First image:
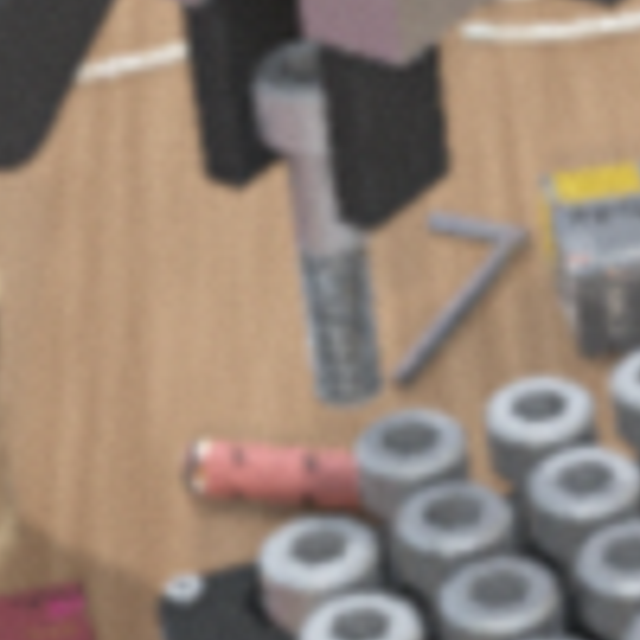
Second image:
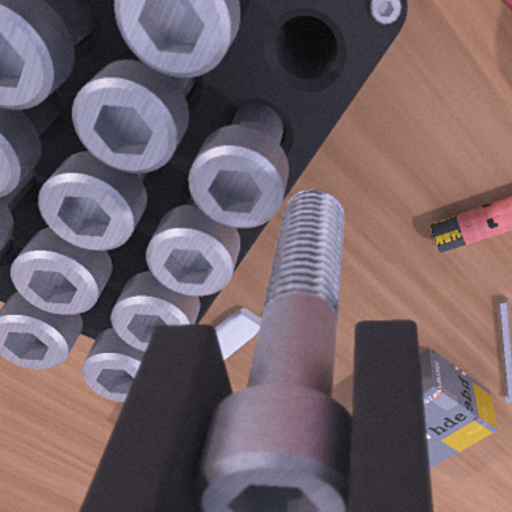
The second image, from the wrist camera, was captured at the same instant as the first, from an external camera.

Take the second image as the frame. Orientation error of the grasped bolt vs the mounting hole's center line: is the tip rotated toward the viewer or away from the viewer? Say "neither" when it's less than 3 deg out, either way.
neither
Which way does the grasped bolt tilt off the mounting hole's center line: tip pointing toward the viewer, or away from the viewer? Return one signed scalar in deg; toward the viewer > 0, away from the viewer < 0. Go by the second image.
0
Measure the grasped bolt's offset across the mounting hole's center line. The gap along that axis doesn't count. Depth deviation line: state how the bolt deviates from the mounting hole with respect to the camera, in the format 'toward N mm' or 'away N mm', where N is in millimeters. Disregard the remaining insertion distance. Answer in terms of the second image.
away 21 mm
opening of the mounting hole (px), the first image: (295,597)
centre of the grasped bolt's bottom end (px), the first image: (349,389)
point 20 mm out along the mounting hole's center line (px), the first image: (282,501)
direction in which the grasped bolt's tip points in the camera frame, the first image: [0.01, 0.82, 0.58]
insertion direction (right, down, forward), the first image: [0.01, 0.82, 0.58]
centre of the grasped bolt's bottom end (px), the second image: (314,213)
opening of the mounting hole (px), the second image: (305,51)
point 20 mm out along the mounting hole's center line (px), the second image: (296,87)
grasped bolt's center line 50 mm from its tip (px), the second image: (285,421)
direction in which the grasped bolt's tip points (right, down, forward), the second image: [0.00, -0.63, 0.78]
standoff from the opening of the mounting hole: 28 mm
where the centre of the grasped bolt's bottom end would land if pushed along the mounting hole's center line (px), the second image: (323,148)
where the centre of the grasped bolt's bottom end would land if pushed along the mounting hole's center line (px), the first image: (365,524)
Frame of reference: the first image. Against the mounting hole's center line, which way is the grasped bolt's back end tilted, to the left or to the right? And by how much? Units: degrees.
0 deg
